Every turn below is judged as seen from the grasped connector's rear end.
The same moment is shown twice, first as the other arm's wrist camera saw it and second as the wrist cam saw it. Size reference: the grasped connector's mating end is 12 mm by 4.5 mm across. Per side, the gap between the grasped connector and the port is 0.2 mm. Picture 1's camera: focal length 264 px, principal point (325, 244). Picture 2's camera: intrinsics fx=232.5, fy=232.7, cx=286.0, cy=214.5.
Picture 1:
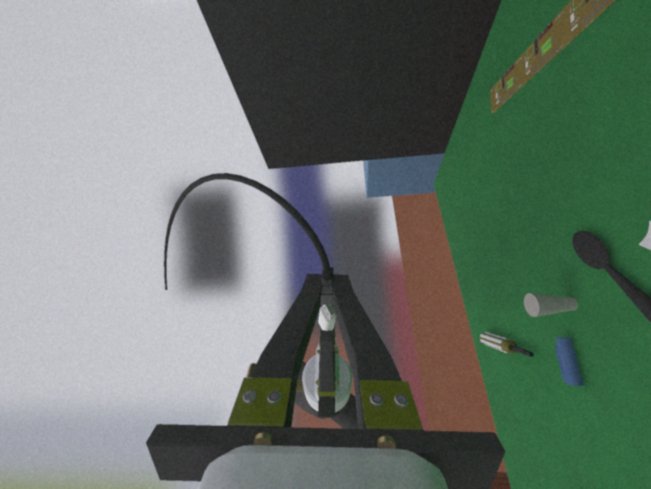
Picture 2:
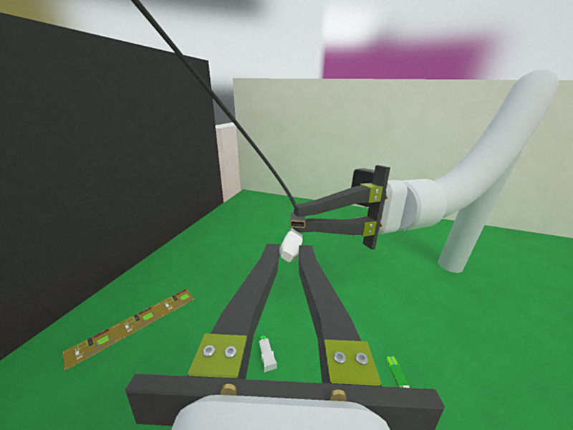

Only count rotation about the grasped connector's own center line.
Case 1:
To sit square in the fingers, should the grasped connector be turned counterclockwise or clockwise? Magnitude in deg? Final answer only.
Counterclockwise, 30°

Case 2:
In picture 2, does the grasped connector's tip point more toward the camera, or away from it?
Away

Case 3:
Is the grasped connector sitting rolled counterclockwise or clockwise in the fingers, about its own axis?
Clockwise

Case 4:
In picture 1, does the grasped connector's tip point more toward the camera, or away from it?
Toward
